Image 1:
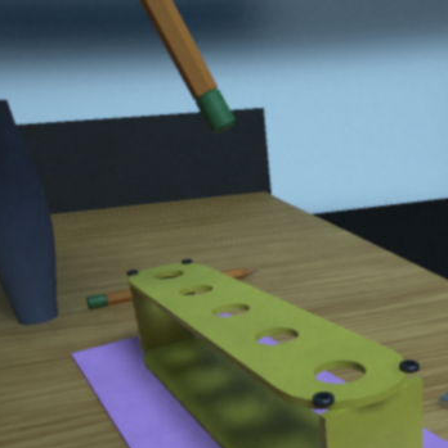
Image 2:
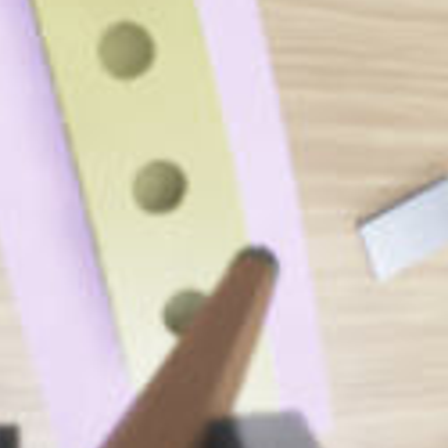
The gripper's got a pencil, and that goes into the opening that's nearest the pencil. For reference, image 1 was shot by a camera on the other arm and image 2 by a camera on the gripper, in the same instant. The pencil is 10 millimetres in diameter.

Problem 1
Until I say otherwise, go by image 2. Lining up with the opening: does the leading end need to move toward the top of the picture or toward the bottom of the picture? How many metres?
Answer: Down, 0.0005 m

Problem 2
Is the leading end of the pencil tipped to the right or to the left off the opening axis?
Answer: Right

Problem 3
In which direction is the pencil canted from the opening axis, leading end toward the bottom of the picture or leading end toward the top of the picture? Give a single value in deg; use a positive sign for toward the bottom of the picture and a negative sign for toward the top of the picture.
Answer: 8

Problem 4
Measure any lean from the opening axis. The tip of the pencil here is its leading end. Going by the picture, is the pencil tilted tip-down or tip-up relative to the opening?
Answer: tip-down
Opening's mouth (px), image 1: [230, 309]
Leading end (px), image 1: [224, 128]
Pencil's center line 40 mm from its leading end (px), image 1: [167, 21]
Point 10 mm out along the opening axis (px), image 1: [228, 286]
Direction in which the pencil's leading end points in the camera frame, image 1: [0.46, 0.84, 0.28]
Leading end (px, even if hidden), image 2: [256, 268]
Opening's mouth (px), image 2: [159, 187]
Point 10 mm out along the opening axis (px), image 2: [166, 196]
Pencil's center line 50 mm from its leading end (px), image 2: [225, 330]
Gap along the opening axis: 0.0700 m
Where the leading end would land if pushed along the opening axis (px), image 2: [181, 185]
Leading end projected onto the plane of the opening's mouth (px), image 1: [244, 307]

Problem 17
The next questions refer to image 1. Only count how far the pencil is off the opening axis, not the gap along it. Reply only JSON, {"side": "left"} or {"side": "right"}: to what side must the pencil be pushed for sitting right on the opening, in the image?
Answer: {"side": "left"}
